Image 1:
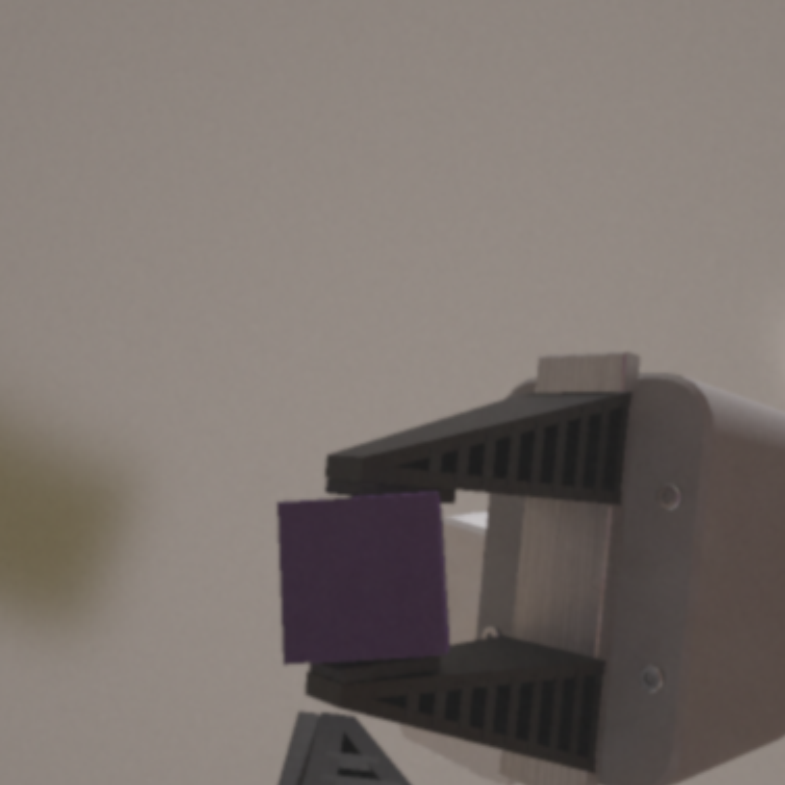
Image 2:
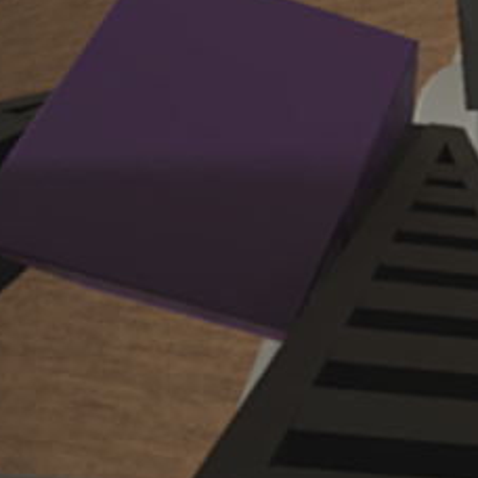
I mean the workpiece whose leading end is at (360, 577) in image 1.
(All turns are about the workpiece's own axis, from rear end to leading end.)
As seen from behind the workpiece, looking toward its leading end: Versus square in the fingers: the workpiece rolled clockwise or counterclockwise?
Clockwise
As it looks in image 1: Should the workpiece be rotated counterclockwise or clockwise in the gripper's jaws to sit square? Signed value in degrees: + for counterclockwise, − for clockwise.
-9
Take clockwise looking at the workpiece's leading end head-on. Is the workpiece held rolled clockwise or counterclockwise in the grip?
Counterclockwise
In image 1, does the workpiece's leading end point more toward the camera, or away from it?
Toward
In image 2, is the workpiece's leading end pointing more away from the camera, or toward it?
Away
